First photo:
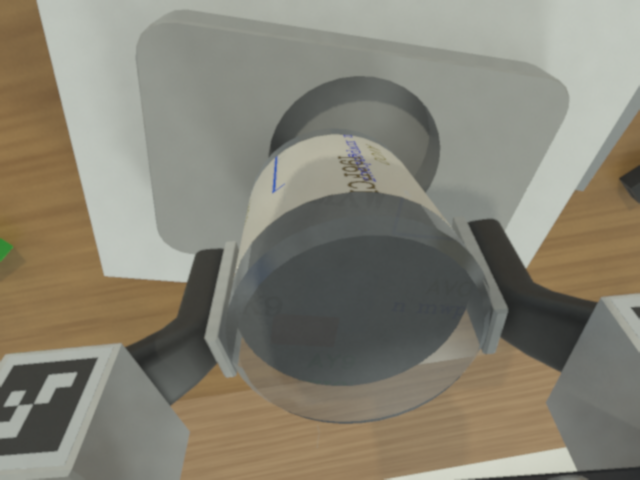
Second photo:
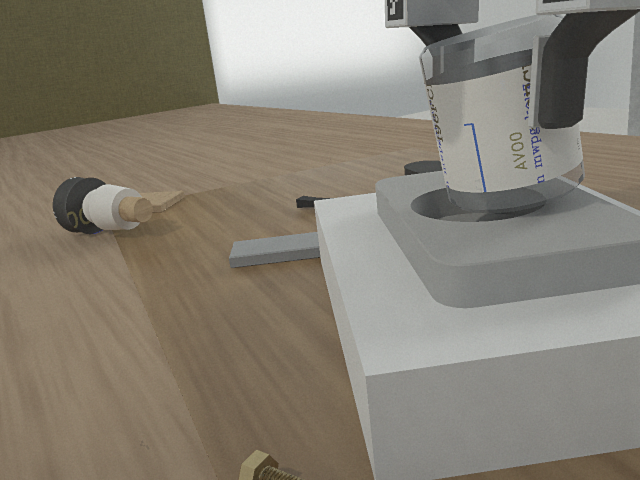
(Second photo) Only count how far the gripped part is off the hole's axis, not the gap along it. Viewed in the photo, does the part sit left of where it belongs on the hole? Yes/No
No
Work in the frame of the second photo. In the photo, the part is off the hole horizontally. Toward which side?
The right side
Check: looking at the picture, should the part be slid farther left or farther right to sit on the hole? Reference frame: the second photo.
Farther left
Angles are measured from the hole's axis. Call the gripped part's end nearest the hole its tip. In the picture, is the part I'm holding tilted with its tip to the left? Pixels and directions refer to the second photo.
No
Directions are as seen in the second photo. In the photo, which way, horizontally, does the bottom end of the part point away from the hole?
Right
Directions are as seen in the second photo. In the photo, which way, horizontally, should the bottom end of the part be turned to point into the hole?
Left
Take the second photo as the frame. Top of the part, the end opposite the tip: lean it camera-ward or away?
Away
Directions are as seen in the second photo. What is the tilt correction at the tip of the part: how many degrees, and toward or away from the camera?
3° toward the camera
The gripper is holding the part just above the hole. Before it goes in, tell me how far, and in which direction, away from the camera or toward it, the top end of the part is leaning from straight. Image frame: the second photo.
3 degrees, toward the camera
